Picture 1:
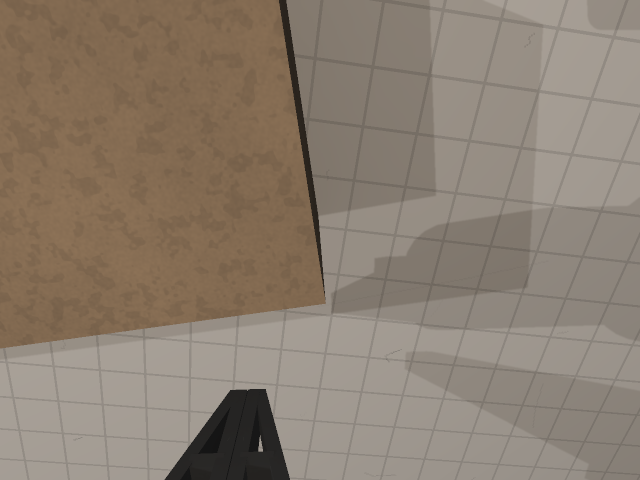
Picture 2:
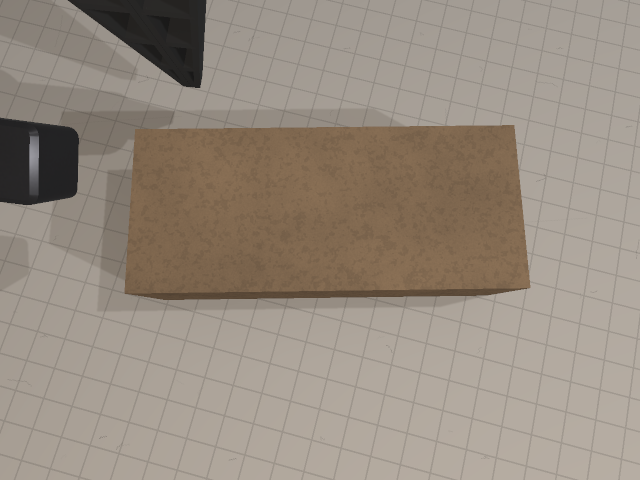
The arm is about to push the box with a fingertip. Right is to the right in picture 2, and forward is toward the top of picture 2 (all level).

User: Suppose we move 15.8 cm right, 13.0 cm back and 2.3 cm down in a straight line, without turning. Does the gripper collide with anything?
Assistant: Yes.
